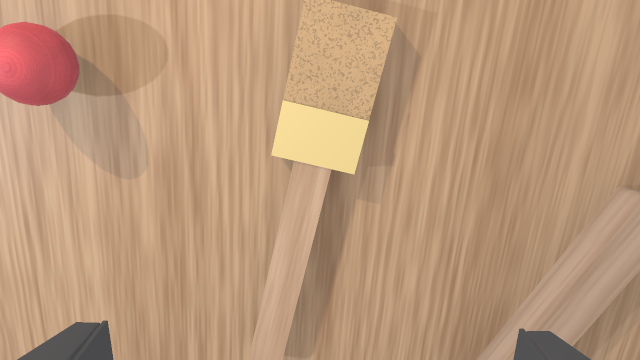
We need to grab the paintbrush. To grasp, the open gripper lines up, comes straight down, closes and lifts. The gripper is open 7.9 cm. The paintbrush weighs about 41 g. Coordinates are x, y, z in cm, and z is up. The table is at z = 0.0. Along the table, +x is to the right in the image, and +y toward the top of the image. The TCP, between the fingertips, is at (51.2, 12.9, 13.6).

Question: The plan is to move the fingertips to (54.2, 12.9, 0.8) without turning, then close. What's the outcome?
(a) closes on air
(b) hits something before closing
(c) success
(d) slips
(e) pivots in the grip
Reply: b
